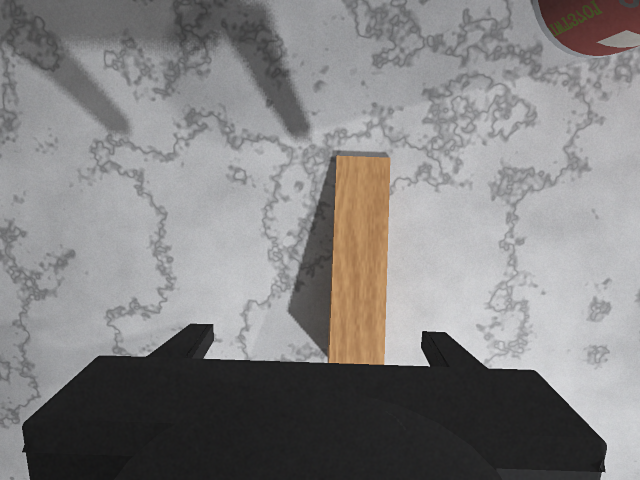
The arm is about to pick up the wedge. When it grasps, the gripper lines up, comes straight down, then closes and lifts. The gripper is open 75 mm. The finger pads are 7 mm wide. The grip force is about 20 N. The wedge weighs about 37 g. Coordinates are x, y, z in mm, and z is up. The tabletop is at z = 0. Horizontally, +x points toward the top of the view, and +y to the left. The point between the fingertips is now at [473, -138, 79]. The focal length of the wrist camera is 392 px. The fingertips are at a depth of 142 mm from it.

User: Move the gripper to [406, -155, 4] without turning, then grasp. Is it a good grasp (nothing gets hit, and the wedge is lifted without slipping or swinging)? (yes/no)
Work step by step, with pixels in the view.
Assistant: Open fingertips: [285, 382] and [413, 386]
Their height above the table: 4 mm
Way in: clear.
Between the pads: nothing. They close 11 mm to the side of it.
Answer: no

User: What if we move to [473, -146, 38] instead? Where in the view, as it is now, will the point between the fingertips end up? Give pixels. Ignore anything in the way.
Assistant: [337, 295]

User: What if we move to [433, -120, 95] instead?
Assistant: [267, 464]

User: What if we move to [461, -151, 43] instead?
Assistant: [348, 324]

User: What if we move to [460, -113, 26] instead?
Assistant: [270, 312]

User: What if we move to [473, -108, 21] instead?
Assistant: [260, 283]

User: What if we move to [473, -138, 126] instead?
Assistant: [314, 423]

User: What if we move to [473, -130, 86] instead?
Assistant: [293, 344]

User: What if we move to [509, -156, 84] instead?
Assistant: [374, 242]
